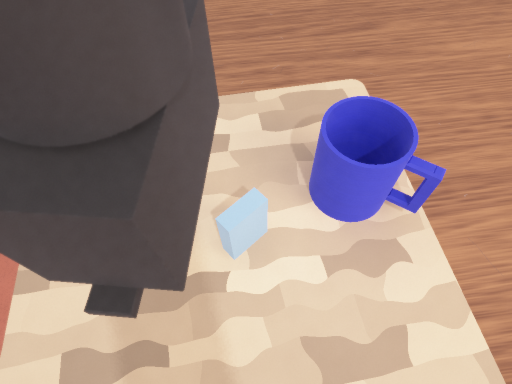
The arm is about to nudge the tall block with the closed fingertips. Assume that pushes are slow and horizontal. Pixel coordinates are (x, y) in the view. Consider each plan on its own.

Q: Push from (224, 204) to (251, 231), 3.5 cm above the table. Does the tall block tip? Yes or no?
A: Yes

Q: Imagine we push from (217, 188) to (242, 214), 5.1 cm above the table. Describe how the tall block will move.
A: It starts to tip over.

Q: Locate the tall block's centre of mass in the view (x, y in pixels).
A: (243, 225)
